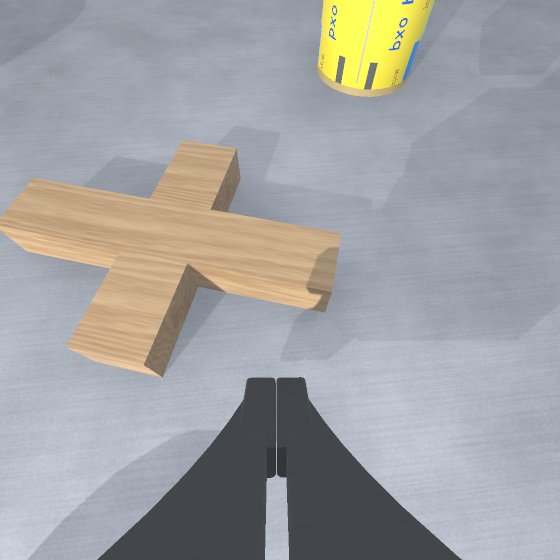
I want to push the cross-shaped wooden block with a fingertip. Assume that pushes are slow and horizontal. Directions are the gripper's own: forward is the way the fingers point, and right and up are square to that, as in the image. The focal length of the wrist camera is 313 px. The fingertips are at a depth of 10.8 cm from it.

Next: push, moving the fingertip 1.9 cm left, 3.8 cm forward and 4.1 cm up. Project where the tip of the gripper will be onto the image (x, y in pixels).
(232, 253)

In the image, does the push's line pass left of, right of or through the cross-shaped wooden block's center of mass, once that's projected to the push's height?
Right of it

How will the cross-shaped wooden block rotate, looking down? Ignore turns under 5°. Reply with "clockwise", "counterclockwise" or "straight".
counterclockwise
